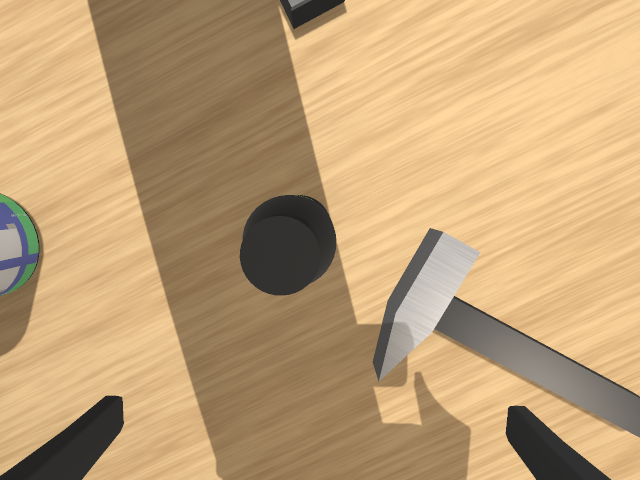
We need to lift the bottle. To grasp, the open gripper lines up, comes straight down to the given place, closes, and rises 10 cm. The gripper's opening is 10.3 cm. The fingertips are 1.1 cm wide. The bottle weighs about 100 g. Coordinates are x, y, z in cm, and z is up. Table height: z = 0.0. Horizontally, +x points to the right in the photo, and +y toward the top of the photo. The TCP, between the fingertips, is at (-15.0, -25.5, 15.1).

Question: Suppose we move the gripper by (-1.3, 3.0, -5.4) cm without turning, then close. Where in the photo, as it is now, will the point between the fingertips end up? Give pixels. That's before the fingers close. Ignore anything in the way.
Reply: (286, 265)

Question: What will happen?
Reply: It's held firmly, and lifts cleanly.
